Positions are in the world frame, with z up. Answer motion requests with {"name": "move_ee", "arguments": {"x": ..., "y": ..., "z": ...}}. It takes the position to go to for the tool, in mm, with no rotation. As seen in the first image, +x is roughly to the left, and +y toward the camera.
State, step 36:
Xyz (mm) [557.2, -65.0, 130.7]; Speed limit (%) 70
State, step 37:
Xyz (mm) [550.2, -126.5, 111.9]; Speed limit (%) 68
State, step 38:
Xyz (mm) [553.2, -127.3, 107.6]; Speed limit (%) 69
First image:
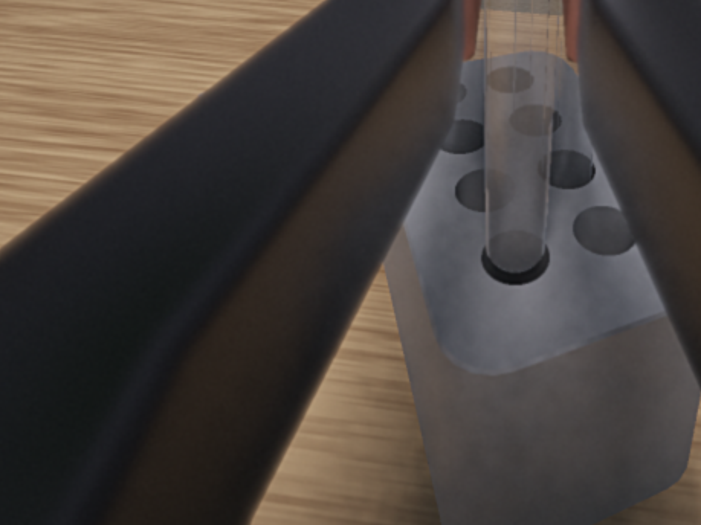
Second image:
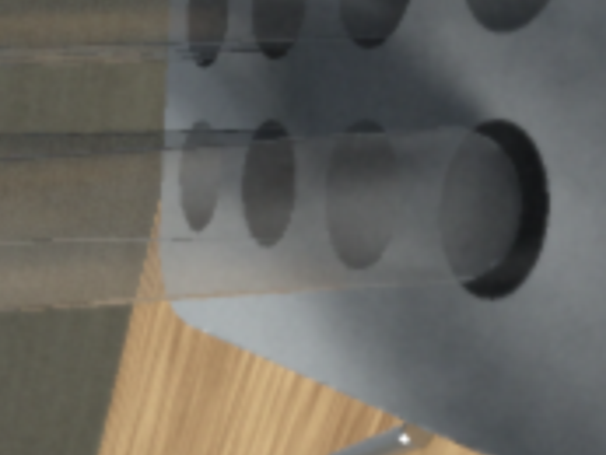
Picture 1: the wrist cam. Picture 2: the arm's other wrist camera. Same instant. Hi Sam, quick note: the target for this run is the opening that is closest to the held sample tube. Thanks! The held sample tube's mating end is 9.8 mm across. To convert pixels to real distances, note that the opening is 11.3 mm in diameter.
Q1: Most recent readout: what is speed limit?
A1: 69%

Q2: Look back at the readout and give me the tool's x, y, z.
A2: [553.2, -127.3, 107.6]

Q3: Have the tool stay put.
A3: {"name": "move_ee", "arguments": {"x": 553.2, "y": -127.3, "z": 107.6}}

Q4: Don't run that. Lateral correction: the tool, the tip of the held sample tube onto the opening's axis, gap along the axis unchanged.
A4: {"name": "move_ee", "arguments": {"x": 553.3, "y": -126.2, "z": 107.6}}

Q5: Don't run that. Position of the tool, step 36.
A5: [557.2, -65.0, 130.7]
